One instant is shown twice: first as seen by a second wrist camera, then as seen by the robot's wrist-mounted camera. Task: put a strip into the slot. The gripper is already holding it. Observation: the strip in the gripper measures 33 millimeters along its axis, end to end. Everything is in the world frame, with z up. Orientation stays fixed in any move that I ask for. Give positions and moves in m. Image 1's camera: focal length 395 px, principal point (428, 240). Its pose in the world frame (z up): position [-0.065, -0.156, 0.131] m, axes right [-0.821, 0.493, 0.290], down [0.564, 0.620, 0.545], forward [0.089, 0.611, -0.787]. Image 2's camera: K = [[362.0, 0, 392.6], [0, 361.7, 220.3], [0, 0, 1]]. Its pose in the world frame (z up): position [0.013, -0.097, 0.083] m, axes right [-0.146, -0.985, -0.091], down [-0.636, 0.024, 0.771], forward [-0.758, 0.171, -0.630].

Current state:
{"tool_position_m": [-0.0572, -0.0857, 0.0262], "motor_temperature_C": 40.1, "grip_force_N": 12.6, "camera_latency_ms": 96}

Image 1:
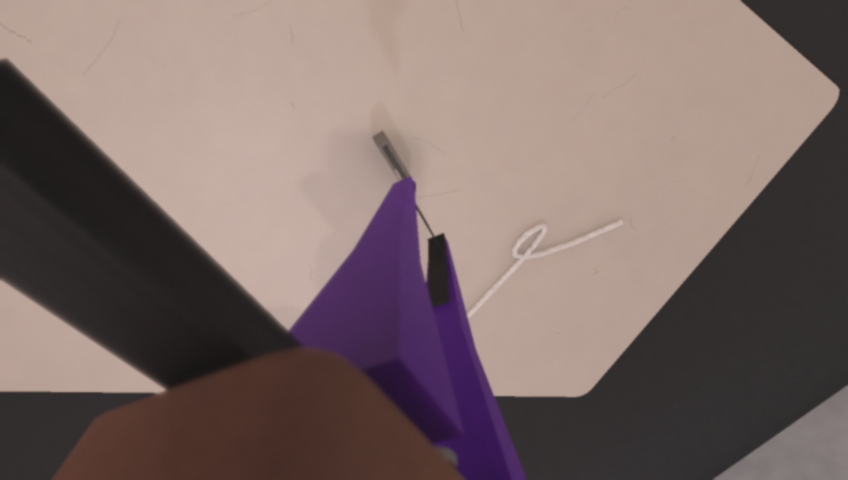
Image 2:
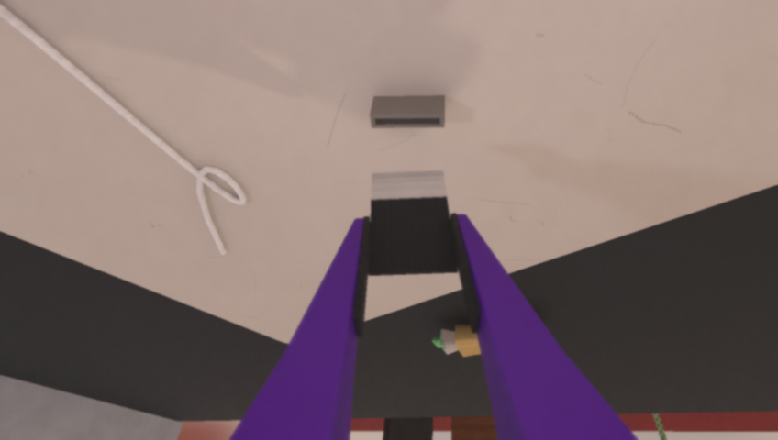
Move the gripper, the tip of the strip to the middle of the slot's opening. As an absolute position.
[-0.0581, -0.0839, 0.0009]
